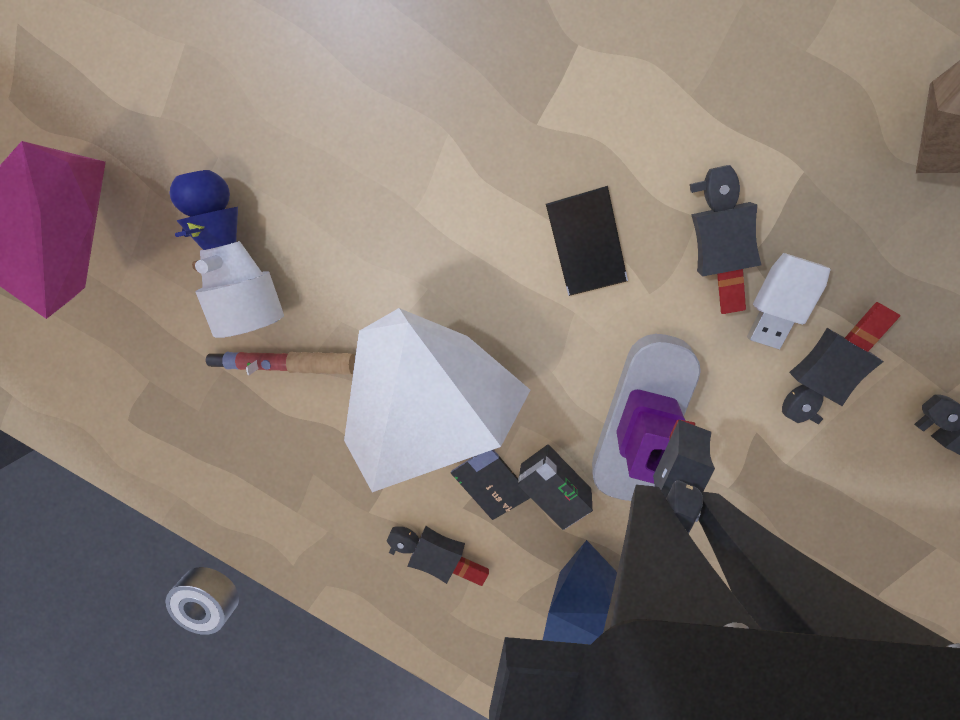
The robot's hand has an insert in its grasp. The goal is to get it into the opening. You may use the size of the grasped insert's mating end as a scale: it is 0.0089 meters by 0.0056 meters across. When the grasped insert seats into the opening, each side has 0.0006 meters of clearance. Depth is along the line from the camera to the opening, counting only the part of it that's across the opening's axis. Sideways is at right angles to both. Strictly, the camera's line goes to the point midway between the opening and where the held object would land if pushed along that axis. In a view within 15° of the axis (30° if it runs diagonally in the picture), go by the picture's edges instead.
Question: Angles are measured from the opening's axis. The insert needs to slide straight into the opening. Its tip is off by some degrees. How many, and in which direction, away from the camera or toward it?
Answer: 6 degrees, away from the camera.

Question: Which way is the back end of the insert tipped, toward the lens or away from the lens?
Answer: Toward the lens

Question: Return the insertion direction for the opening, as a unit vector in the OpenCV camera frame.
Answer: [0.15, -0.37, 0.92]

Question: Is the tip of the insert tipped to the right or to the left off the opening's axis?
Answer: Right

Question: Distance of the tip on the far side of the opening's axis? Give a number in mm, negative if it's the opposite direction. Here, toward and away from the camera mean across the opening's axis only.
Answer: -16

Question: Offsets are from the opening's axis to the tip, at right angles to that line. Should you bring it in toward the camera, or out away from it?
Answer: Out away from it

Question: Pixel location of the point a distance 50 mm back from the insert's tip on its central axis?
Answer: (680, 519)

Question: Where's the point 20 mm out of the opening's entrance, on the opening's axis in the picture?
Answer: (667, 494)

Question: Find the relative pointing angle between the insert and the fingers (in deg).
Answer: 20°

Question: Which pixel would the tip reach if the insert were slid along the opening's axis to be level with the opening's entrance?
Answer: (675, 415)

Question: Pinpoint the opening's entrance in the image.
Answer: (658, 461)

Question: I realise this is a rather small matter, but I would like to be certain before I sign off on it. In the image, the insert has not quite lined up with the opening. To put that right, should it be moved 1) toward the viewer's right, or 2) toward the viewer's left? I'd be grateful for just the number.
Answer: 2

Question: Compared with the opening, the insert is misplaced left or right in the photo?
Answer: Right

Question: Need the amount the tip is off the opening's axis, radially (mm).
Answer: 19 mm
